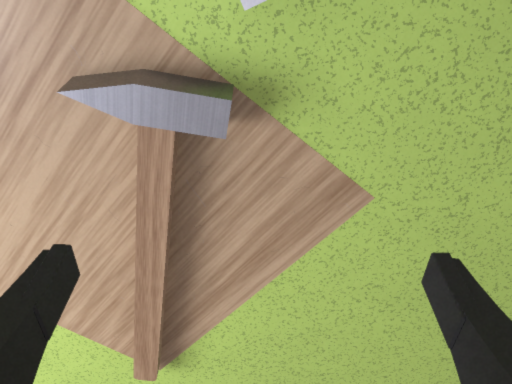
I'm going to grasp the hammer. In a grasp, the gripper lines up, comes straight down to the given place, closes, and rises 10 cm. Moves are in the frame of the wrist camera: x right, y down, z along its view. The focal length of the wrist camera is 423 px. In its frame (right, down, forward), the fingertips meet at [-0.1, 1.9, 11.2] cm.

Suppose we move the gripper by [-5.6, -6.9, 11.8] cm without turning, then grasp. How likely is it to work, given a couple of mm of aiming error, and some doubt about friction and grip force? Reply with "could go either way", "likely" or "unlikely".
could go either way

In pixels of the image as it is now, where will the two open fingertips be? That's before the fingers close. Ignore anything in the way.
[66, 97] and [235, 101]

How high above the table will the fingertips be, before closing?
1.2 cm

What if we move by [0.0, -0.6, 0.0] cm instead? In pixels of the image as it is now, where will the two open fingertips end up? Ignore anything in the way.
[76, 237] and [425, 244]

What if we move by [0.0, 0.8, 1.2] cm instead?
[94, 281] and [408, 288]

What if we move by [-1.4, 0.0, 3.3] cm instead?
[76, 244] and [346, 250]

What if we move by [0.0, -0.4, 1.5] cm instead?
[98, 238] and [405, 245]
